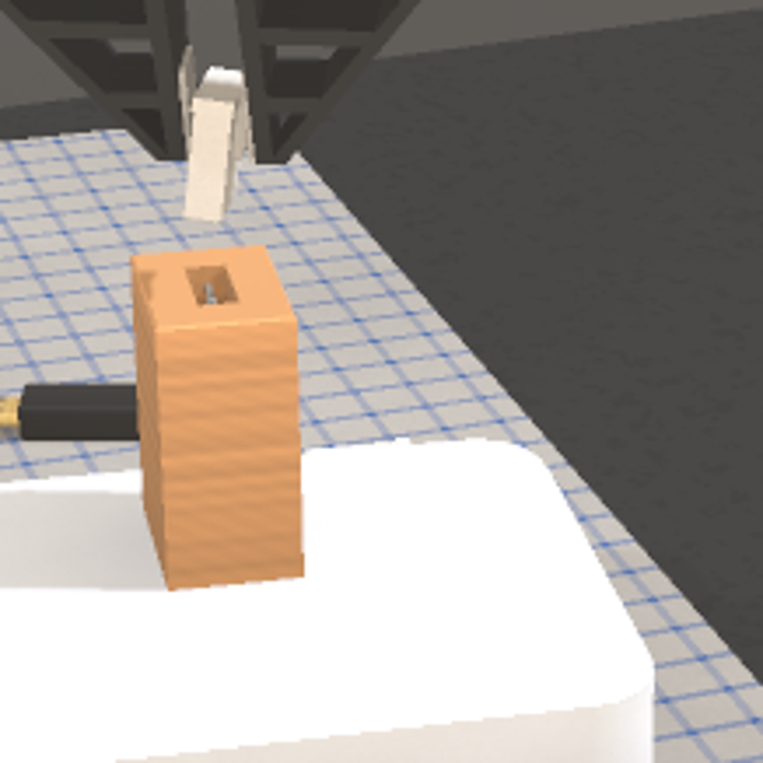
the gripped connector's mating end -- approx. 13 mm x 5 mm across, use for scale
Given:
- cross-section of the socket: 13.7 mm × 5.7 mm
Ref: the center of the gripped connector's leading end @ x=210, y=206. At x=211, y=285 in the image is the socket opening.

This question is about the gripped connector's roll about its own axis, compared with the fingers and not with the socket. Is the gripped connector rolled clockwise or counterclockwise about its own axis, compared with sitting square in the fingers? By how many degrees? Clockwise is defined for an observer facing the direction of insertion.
0°
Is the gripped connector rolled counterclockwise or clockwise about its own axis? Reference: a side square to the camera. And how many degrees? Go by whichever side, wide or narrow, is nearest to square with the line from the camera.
8° clockwise
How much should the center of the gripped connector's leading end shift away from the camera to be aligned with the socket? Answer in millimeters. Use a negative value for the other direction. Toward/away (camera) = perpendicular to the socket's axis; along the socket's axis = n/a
2.0
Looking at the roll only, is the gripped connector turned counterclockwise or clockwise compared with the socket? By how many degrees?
18° clockwise
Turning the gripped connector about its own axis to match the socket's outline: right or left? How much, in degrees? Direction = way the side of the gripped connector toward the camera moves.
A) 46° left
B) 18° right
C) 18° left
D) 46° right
B
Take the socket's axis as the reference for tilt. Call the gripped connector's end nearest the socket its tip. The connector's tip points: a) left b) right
a
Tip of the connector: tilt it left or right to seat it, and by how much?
Right by 7°
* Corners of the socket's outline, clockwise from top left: x=183, y=268, x=225, y=264, x=240, y=302, x=197, y=305
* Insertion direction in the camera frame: [-0.03, 0.90, 0.44]
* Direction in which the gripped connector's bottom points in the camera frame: [-0.15, 0.91, 0.40]
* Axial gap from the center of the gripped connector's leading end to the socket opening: 12.3 mm
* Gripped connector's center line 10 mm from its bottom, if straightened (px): x=207, y=136
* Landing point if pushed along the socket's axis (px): x=213, y=290
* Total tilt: 8°
